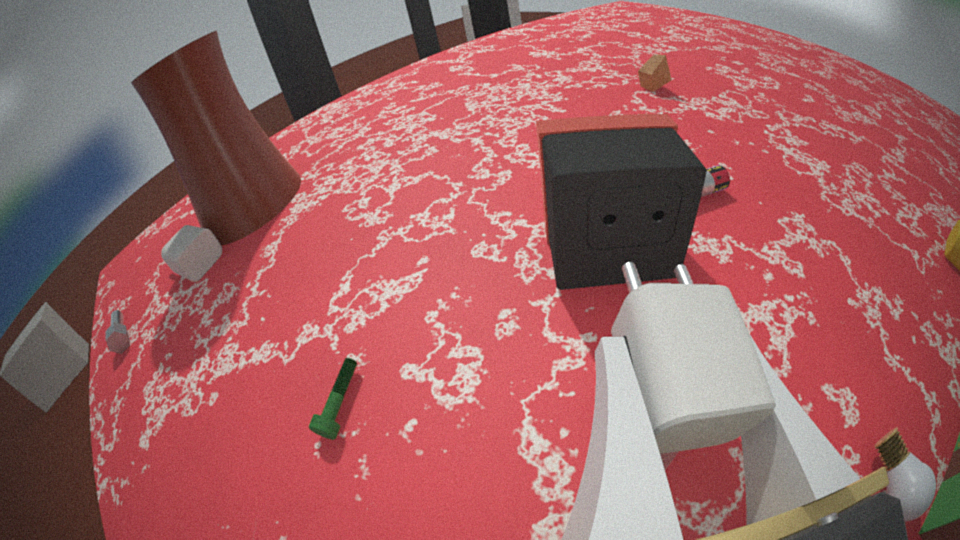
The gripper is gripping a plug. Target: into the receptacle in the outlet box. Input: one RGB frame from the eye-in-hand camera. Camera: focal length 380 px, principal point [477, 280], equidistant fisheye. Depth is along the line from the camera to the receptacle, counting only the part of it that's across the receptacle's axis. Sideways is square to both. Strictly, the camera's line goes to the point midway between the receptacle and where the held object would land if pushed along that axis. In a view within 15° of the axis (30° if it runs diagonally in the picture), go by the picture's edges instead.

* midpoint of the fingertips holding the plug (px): [678, 340]

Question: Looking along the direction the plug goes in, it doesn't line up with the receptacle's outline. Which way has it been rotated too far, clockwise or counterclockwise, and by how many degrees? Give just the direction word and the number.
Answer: clockwise 10

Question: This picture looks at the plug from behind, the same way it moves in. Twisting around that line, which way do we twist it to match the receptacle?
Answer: Counterclockwise.
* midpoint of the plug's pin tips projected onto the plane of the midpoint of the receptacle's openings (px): [635, 220]

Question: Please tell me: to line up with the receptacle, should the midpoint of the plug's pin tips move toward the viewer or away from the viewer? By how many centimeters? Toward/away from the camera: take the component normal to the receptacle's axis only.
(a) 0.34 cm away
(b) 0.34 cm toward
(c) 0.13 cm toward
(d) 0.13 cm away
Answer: c

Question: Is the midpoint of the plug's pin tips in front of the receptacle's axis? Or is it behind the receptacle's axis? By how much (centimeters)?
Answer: 0.13 cm behind
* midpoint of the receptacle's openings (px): [634, 218]
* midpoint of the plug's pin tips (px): [654, 267]
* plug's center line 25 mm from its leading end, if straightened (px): [677, 330]
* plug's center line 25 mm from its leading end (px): [677, 330]
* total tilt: 0°
